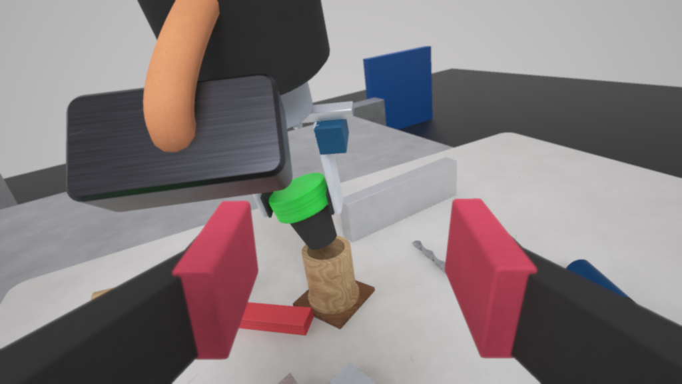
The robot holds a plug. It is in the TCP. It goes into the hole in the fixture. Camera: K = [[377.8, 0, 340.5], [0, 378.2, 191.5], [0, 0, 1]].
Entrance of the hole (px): [325, 248]
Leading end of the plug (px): [322, 240]
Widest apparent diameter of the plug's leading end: 31 px
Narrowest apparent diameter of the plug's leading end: 14 px
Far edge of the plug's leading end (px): [321, 233]
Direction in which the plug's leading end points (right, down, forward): [0.39, 0.85, 0.35]
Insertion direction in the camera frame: [0.13, 0.89, 0.43]
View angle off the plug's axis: 64.2 degrees
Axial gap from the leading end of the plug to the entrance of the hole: 20 mm
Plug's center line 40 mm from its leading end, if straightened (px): [313, 189]

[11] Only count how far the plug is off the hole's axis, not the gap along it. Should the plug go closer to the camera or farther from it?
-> Farther

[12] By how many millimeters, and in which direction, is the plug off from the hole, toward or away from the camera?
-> 20 mm toward the camera

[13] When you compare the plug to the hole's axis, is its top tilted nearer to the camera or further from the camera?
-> Further

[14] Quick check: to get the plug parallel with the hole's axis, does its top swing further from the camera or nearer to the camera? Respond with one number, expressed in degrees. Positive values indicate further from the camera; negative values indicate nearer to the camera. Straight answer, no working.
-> -5.5
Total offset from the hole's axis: 20 mm
